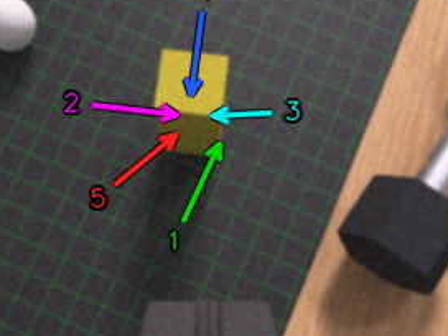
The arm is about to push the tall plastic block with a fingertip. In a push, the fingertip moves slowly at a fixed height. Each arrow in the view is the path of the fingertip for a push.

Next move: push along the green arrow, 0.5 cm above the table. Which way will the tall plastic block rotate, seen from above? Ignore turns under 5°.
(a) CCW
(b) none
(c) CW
a
